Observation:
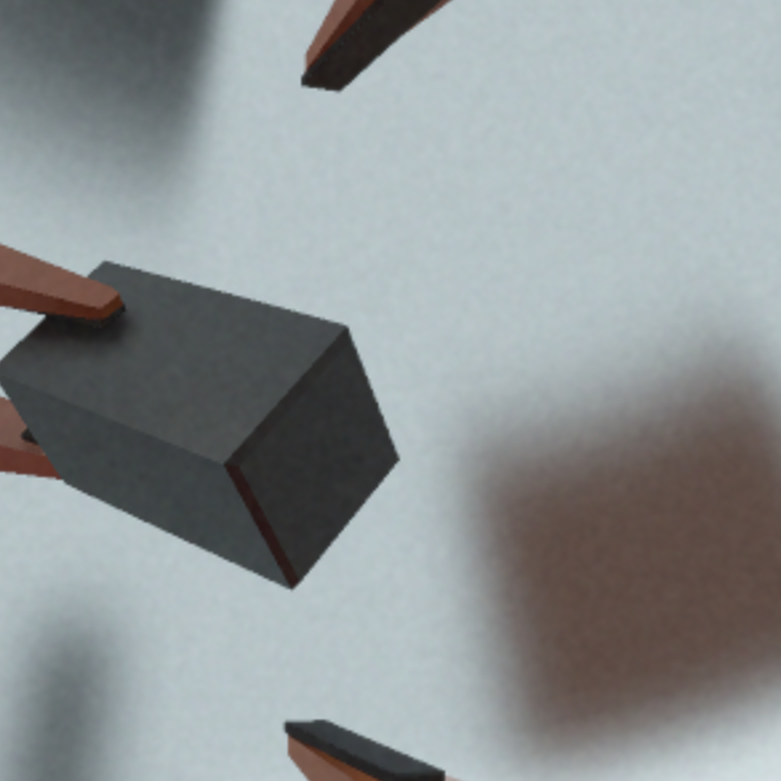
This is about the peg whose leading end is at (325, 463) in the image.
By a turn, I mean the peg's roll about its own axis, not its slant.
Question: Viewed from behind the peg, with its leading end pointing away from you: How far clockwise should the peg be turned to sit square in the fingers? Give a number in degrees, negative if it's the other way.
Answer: -11
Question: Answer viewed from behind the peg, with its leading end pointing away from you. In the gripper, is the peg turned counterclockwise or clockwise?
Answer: clockwise
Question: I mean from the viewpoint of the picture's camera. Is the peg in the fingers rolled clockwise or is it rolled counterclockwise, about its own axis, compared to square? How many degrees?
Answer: counterclockwise, 11°
